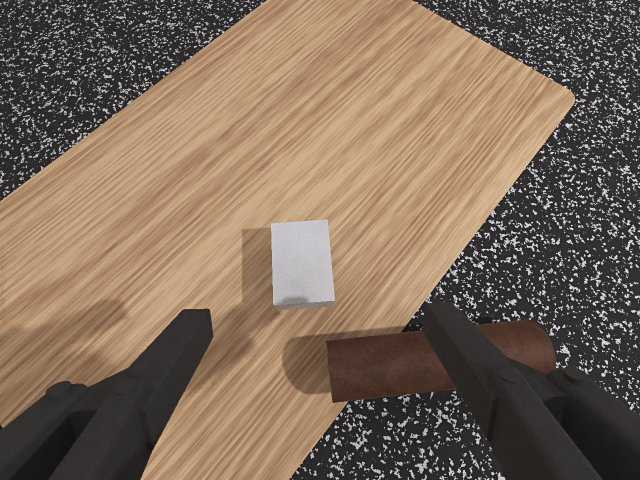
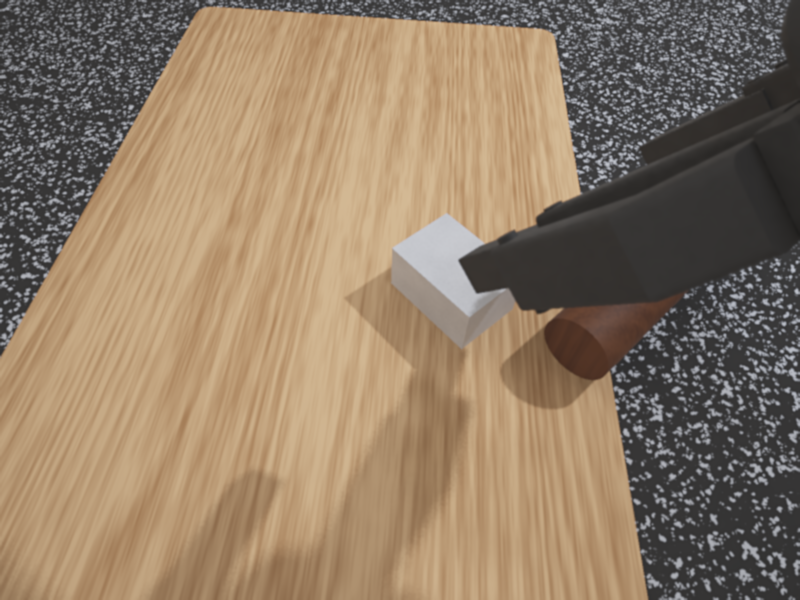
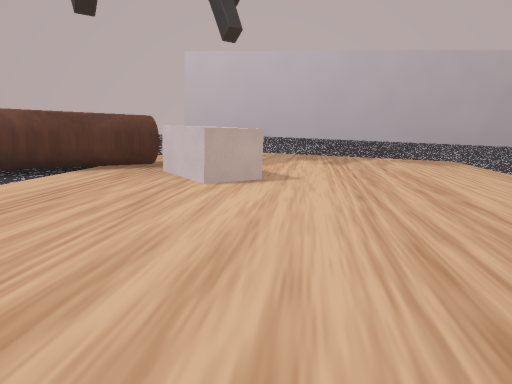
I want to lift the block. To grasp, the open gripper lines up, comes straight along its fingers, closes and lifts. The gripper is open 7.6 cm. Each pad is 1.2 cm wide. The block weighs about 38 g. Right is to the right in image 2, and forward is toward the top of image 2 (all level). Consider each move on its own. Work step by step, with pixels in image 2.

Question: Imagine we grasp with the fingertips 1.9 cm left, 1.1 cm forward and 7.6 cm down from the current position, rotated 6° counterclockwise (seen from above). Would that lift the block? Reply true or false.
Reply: Open fingertips: [421, 360] and [531, 265]
Their height above the table: 0.8 cm
Way in: clear.
The fingers overlap it by 1.9 cm from their tips.
Width at the pads: 3.3 cm
Once gripped, the pads press on it head-on.
Weight: about 38 g
Center of mass: [454, 279]
The pads can hold that.
Answer: true

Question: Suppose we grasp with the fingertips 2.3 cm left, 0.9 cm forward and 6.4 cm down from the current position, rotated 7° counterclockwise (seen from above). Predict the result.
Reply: Open fingertips: [414, 351] and [529, 251]
Their height above the table: 2.0 cm
Way in: clear.
The fingers overlap it by 0.9 cm from their tips.
Width at the pads: 3.4 cm
Once gripped, the pads press on it head-on.
Weight: about 38 g
Center of mass: [454, 279]
The pads can hold that.
Answer: It's held firmly, and lifts cleanly.

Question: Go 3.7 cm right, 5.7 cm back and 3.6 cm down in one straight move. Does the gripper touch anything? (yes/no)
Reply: Path of the gripper's tip: [574, 208] to [691, 417]
Height above the table: 8.4 cm to 4.8 cm
Nothing is in the way.
Answer: no
